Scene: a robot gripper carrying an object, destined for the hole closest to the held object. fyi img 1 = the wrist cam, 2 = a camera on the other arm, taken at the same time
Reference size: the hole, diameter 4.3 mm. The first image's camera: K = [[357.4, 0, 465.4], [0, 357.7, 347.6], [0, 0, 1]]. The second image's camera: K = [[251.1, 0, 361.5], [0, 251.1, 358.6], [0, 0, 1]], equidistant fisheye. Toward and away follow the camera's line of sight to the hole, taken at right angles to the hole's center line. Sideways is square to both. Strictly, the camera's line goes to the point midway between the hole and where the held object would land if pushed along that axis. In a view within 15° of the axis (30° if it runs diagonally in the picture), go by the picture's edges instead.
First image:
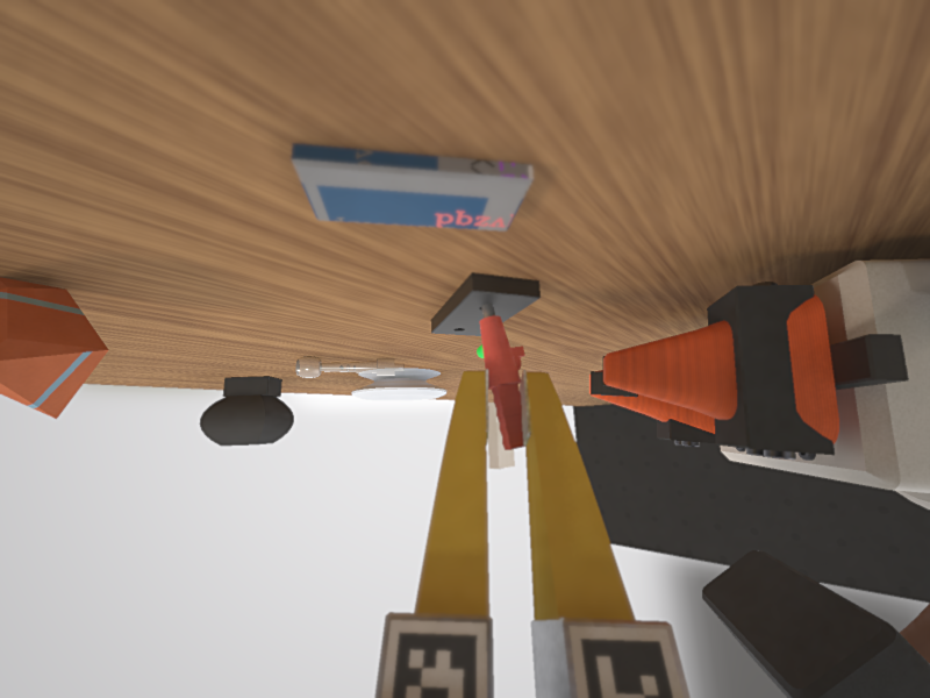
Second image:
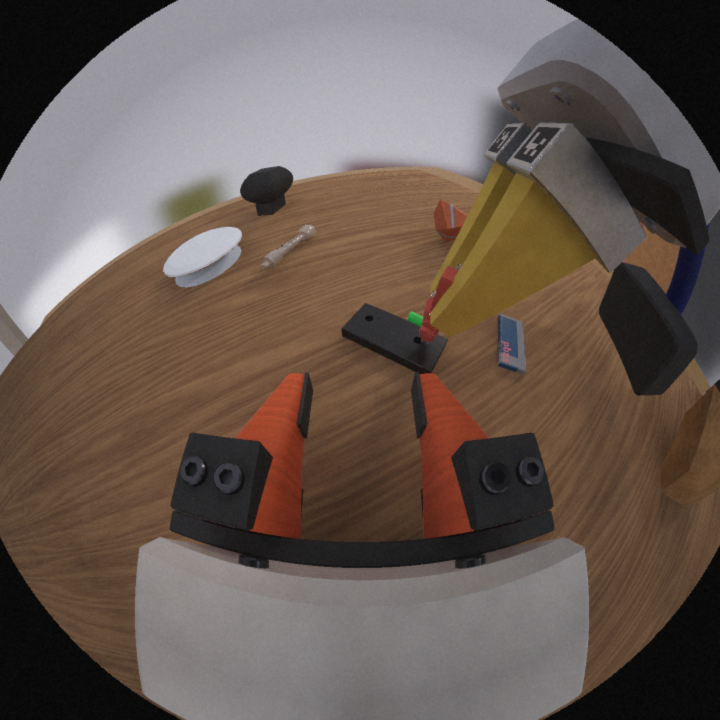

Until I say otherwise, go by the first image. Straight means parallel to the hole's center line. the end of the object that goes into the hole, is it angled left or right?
left

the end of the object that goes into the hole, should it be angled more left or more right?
right

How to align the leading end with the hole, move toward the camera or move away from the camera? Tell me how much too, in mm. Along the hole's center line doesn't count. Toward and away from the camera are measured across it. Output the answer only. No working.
away, 3.4 mm

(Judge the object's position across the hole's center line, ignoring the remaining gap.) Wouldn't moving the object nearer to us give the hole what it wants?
No

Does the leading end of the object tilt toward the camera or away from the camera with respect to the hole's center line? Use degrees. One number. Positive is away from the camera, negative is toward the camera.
0.8

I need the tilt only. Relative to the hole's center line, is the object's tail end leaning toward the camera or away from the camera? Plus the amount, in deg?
toward, 0.8 deg
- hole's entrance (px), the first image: [485, 308]
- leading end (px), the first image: [487, 305]
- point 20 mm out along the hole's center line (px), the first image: [488, 370]
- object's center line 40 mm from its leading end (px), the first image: [515, 436]
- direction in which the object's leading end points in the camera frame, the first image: [-0.19, -0.95, 0.24]
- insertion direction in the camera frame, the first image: [-0.03, -0.98, 0.22]
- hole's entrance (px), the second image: [417, 340]
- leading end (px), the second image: [425, 341]
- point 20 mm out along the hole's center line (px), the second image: [425, 308]
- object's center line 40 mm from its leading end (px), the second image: [448, 279]
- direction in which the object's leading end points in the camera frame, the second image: [0.01, 0.45, 0.89]
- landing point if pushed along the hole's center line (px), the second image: [425, 341]
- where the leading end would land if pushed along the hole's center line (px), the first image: [487, 304]
